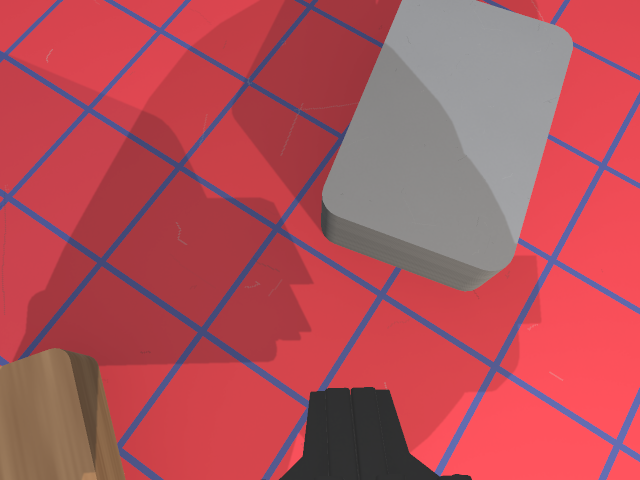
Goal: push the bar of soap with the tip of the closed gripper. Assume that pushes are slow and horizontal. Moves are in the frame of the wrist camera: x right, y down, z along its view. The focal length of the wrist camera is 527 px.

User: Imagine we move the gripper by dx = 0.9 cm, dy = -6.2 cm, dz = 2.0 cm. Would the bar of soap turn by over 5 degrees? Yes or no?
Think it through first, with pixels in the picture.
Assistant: The push goes from (349, 404) to (374, 190).
In the picture, it goes mostly up.
The center of mass is at (444, 135). Projected to the push's height, it's at (450, 121).
The push's line passes left of the center of mass.
Pushing up, left of the center of mass, turns it clockwise.
Answer: Yes

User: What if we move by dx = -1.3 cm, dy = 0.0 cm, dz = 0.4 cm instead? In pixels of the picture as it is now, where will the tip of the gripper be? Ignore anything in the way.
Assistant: (303, 400)

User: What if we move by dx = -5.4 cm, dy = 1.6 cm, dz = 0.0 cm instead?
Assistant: (155, 460)
